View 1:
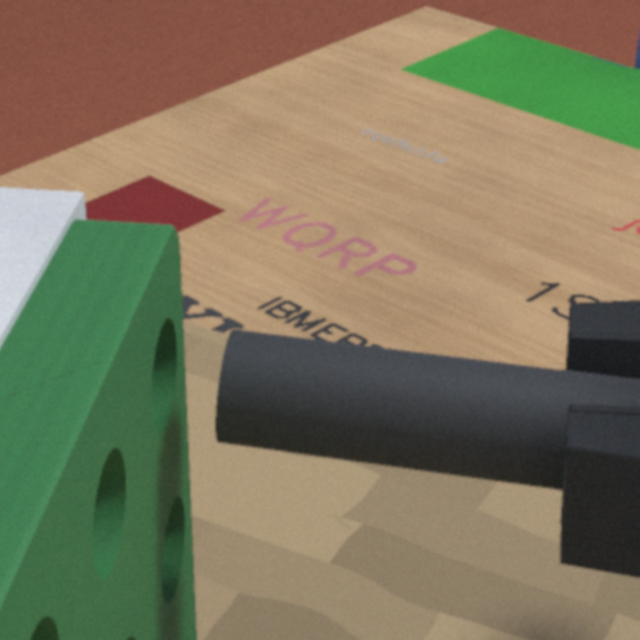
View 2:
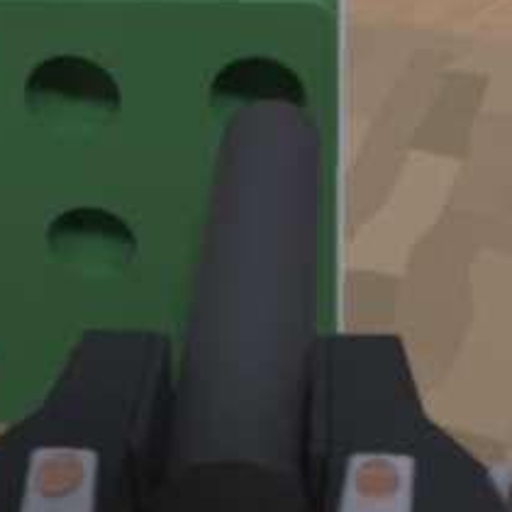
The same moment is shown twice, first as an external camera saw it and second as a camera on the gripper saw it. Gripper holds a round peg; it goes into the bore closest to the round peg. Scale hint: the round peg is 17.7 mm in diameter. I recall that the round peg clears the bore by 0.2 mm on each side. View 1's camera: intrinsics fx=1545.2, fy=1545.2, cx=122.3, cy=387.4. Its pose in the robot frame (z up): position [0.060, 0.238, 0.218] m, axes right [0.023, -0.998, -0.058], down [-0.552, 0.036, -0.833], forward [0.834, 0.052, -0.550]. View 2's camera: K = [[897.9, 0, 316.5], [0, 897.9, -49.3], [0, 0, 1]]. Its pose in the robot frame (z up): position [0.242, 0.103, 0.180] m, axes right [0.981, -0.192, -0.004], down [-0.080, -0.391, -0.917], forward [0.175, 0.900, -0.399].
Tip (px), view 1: (226, 385)
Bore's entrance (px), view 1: (164, 376)
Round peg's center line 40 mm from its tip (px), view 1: (489, 420)
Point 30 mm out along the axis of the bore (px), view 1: (361, 392)
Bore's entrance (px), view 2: (257, 98)
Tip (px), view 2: (271, 140)
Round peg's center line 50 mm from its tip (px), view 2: (245, 392)
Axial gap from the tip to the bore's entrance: 9 mm
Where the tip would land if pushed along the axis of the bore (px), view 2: (274, 112)
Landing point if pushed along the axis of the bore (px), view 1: (169, 381)
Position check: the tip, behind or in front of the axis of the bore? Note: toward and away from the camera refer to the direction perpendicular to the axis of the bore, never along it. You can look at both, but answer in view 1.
Behind
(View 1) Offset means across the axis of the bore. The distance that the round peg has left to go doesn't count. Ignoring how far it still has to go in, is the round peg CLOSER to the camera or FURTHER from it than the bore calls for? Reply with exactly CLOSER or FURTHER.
FURTHER
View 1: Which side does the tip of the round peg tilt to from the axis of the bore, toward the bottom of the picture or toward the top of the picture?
Up
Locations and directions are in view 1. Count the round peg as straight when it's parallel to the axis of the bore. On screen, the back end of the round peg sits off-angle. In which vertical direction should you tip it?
Up
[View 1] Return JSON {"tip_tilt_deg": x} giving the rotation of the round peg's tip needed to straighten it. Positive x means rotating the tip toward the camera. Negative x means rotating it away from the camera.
{"tip_tilt_deg": -2}
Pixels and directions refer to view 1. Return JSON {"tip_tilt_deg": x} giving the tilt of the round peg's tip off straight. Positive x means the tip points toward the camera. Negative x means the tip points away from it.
{"tip_tilt_deg": 2}
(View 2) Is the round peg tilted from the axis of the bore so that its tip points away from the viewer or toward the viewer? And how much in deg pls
Toward, 3 deg
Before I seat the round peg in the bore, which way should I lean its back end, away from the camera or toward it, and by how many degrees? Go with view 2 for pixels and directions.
Toward the camera, by 3 degrees.
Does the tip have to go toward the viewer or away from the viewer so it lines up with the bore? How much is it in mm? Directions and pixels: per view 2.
Toward, 2 mm
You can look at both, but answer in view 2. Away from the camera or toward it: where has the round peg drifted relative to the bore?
Away from it
